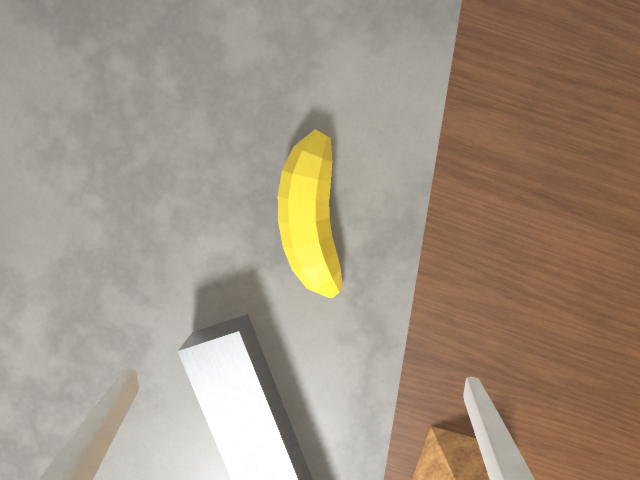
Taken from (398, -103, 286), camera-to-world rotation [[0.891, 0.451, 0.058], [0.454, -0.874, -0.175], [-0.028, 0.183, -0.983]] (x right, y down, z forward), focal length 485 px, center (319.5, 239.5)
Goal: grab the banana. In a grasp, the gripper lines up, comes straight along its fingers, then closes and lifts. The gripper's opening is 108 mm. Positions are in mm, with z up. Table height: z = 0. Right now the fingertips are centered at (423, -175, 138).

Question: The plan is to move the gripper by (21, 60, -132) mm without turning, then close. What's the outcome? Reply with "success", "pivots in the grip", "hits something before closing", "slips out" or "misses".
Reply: hits something before closing
